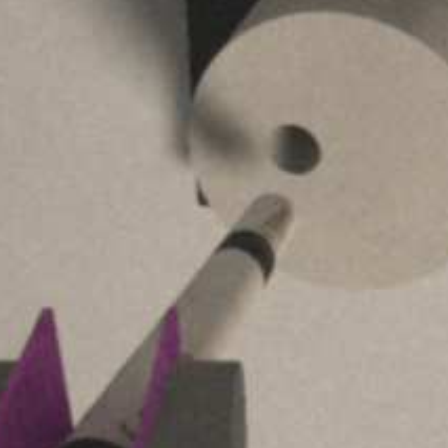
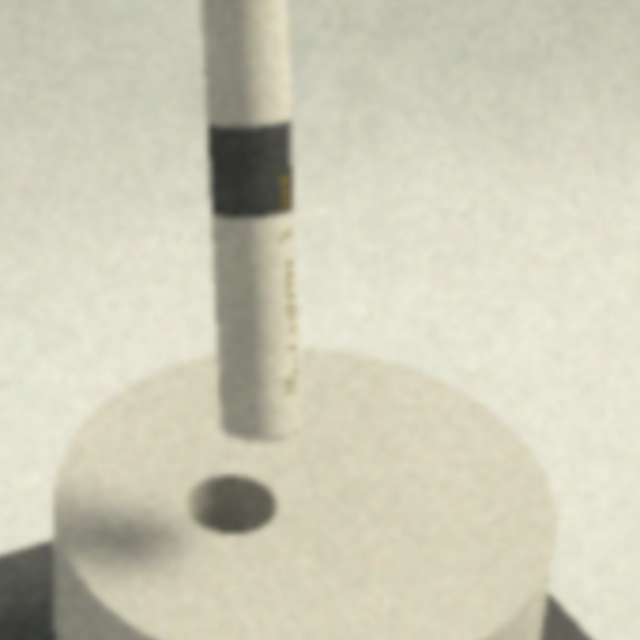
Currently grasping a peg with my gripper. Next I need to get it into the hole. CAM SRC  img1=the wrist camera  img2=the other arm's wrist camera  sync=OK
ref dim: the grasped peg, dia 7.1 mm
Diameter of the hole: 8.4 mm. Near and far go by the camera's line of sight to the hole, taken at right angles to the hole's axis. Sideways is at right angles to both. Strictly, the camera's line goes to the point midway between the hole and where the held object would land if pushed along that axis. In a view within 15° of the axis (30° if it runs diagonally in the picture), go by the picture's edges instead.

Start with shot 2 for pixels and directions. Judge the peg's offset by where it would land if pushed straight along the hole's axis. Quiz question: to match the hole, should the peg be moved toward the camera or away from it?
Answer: Away from it
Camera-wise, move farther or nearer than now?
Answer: Farther
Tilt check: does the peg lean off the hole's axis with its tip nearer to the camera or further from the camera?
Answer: Nearer
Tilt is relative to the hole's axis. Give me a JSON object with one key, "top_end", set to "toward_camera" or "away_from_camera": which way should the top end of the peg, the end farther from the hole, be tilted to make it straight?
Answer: {"top_end": "toward_camera"}
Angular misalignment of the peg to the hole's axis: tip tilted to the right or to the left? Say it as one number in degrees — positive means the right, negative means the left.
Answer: +5.0
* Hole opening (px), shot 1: (293, 150)
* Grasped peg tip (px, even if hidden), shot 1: (273, 217)
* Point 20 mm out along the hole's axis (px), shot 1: (251, 228)
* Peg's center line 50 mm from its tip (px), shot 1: (179, 360)
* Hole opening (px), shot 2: (231, 504)
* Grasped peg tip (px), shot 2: (261, 432)
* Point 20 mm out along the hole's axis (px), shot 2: (239, 328)
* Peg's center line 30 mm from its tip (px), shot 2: (247, 90)
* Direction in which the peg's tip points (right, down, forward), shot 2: [0.05, 0.97, 0.22]
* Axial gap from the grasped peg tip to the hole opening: 1.14 cm
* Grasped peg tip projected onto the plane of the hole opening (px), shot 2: (256, 529)
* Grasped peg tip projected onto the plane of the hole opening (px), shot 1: (295, 174)
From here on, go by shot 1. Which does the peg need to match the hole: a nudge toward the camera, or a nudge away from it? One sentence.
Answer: It needs a nudge toward the camera.
